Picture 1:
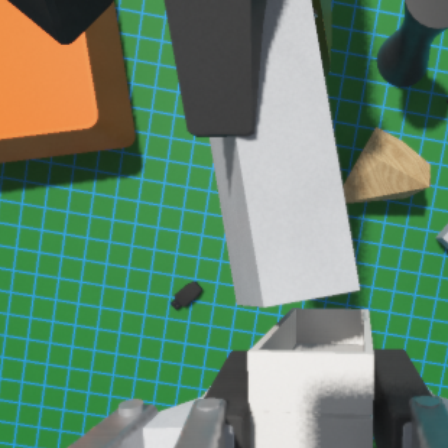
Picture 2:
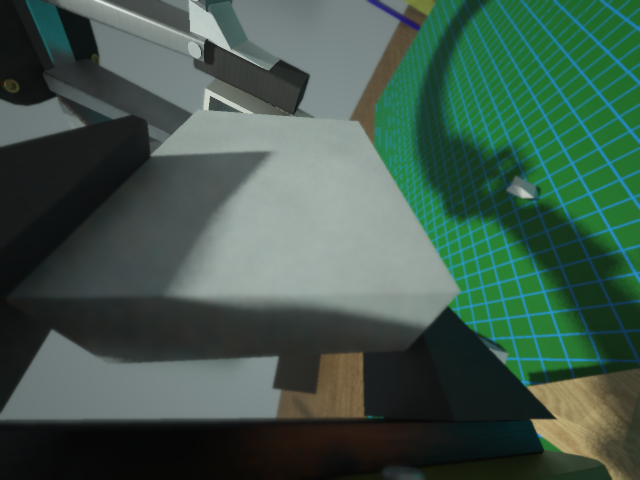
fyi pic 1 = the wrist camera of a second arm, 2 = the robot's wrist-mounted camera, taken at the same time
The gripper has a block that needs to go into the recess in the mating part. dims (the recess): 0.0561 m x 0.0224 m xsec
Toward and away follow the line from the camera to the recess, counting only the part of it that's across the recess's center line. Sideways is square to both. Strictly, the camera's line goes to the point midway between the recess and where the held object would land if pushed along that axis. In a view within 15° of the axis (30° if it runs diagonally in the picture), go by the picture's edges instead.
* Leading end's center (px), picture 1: (286, 298)
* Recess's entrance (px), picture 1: (322, 325)
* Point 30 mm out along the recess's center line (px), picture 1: (322, 213)
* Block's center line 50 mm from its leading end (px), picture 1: (257, 119)
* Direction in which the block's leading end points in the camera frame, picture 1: [0.16, 0.99, -0.01]
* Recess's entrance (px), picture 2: (274, 155)
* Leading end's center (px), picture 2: (282, 146)
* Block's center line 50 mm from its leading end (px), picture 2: (273, 236)
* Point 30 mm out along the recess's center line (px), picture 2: (258, 202)
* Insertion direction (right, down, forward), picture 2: [0.07, -0.78, 0.62]
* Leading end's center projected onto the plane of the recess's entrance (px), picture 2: (285, 137)
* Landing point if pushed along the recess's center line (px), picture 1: (286, 324)
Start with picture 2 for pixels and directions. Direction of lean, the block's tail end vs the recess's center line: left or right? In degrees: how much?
Right, 5 degrees
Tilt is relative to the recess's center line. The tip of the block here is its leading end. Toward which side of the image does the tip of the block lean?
Left
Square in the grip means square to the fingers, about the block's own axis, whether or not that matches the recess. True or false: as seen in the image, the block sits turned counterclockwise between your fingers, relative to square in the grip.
True
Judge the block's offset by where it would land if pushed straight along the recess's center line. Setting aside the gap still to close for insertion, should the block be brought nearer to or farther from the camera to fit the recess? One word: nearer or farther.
farther
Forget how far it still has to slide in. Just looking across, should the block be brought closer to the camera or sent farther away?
farther away
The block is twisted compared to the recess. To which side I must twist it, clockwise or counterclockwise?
Clockwise
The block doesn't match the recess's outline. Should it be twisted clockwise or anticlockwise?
clockwise
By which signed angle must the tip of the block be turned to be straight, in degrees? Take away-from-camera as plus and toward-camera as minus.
-10°
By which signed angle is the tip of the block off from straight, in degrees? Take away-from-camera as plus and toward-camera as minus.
+10°
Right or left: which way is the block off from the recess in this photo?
It's off to the right.
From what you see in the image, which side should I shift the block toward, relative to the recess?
The left
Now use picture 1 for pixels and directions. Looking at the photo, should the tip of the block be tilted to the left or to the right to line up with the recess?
To the left.
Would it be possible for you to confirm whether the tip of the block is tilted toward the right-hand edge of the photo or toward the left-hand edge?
It is tilted toward the right-hand edge.
